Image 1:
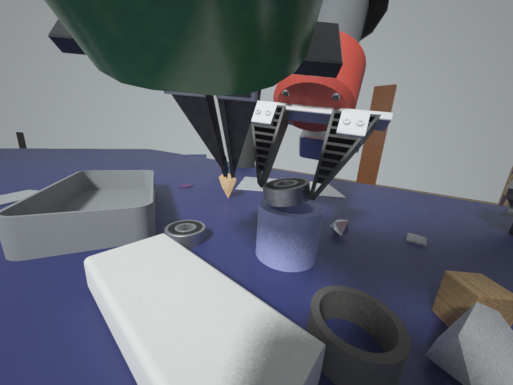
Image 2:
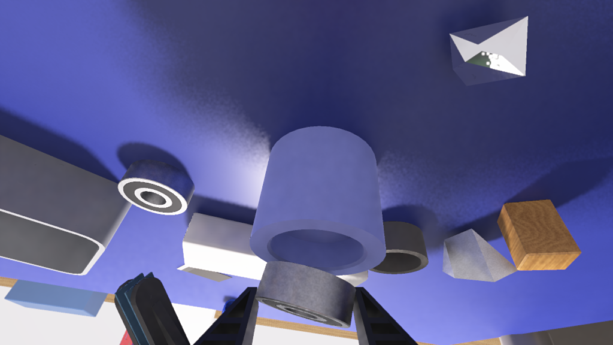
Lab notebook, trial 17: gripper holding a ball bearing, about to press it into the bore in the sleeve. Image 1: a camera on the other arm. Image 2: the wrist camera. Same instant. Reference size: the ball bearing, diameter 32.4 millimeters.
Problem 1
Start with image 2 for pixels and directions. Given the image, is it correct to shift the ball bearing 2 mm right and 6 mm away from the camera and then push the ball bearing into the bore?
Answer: Not yet. That move goes the wrong way. Tilt the ball bearing's rear end 10° right and 6° towards the camera, pivoting on its leading end. Move the ball bearing 2 mm right and 6 mm towards the camera. Then push it straight in.
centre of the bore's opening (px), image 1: (290, 205)
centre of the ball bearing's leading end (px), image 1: (287, 198)
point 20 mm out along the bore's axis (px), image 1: (293, 179)
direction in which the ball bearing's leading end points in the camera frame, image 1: [0.14, 0.95, 0.28]
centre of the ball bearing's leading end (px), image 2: (309, 278)
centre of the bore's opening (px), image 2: (316, 252)
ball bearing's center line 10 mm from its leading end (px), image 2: (302, 309)
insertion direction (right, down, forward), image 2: [0.09, -0.76, 0.64]
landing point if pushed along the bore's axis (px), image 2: (311, 259)
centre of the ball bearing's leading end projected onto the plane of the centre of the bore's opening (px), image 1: (286, 207)
